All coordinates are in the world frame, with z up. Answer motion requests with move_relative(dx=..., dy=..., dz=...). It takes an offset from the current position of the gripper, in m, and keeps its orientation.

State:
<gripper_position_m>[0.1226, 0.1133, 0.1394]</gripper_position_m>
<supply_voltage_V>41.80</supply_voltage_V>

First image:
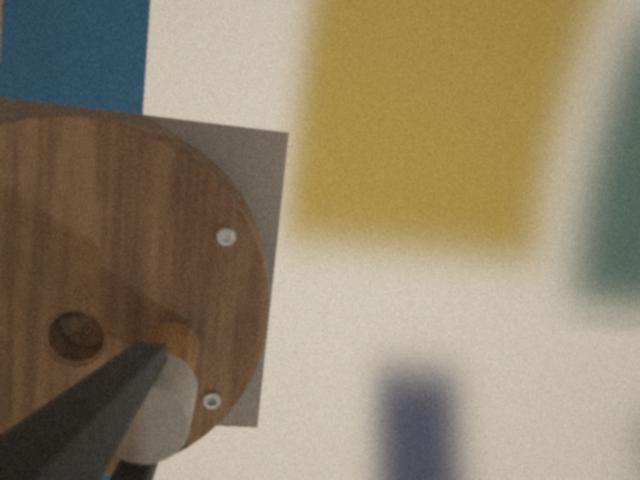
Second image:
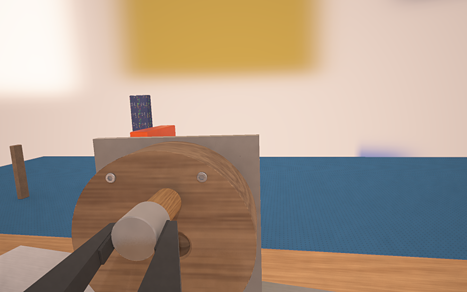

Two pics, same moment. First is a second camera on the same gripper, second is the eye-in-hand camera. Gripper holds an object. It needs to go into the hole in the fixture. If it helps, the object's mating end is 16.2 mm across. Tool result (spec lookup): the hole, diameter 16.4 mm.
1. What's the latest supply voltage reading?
41.80 V
